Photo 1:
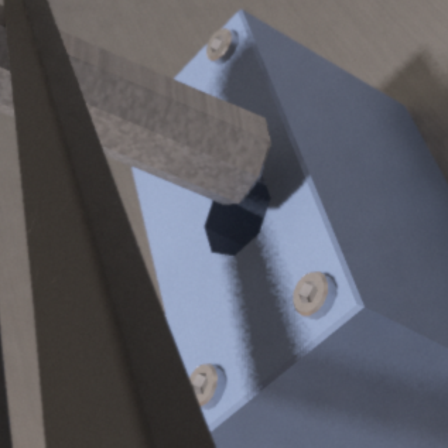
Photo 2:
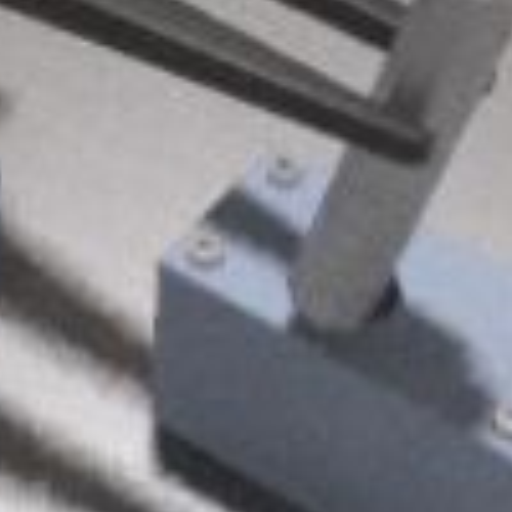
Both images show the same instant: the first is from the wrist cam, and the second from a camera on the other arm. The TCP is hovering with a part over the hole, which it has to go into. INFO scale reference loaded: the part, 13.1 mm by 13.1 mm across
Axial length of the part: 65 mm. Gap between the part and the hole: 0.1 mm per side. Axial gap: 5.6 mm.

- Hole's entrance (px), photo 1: [236, 212]
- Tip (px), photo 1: [247, 163]
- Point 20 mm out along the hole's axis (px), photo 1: [133, 160]
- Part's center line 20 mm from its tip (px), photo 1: [125, 111]
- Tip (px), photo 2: [328, 298]
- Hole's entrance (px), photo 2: [358, 288]
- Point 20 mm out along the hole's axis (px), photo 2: [370, 200]
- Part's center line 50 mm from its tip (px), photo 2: [446, 50]
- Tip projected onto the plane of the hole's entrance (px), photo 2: [325, 322]
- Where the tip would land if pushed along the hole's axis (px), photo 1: [275, 178]
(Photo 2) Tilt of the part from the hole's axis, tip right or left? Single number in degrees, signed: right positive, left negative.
-14
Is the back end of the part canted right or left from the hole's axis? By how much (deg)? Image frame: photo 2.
Right, 14°
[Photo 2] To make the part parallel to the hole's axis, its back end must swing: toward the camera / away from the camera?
Toward
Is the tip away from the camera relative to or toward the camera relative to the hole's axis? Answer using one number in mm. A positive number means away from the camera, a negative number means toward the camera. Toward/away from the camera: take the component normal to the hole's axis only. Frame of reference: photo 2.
-8
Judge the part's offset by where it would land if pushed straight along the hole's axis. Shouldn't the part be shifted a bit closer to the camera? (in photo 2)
No
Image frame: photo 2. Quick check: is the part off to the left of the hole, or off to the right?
It's off to the left.
